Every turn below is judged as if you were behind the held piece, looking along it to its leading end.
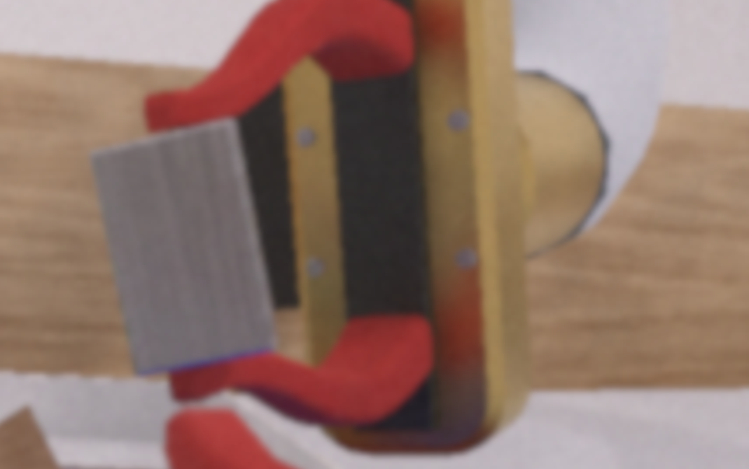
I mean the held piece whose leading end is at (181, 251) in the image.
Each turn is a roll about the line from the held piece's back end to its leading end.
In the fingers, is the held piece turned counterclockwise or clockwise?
Clockwise
